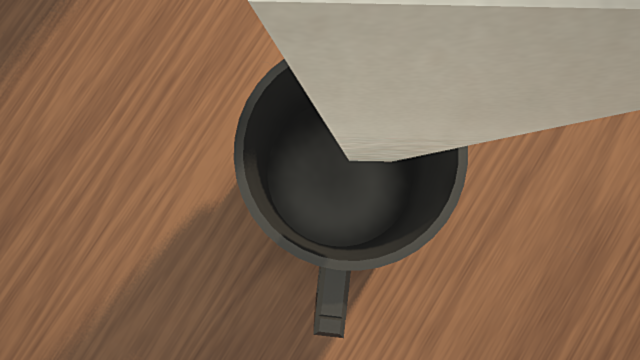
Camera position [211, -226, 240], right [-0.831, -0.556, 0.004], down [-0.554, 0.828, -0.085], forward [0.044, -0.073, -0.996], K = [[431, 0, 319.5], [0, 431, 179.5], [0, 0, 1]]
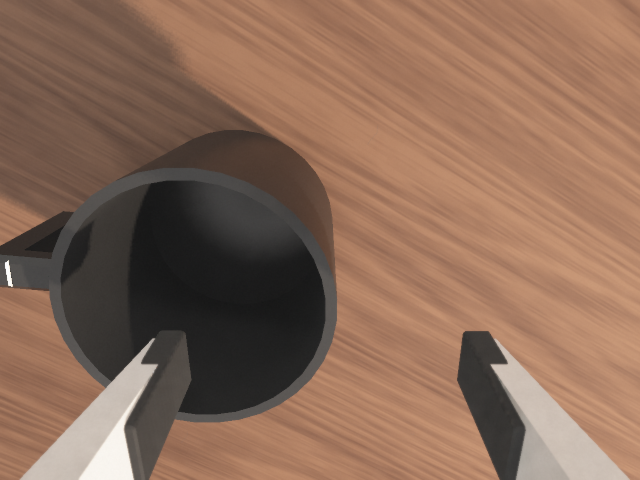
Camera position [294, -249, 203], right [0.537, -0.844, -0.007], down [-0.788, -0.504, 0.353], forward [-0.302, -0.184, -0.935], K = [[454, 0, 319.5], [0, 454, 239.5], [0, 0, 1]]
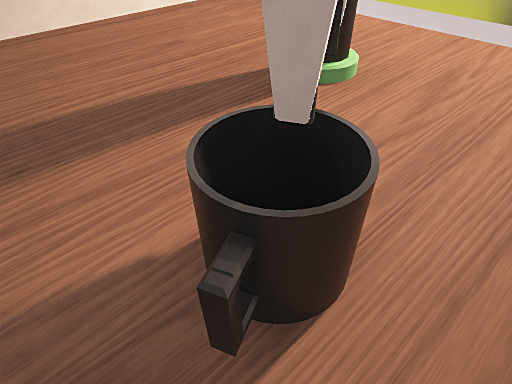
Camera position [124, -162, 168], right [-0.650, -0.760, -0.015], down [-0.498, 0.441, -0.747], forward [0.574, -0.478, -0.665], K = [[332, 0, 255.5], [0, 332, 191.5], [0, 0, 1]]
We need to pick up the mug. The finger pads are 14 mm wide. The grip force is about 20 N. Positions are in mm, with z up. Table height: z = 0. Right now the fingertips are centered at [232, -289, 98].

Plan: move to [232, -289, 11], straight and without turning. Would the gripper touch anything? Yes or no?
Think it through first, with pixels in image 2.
Path of the gripper's tip: [323, 356] to [323, 242]
Height above the table: 98 mm to 11 mm
Nothing is in the way.
Answer: No

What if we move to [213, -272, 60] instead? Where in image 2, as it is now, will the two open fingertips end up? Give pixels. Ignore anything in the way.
[152, 308] and [359, 308]

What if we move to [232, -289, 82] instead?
[203, 324] and [444, 324]
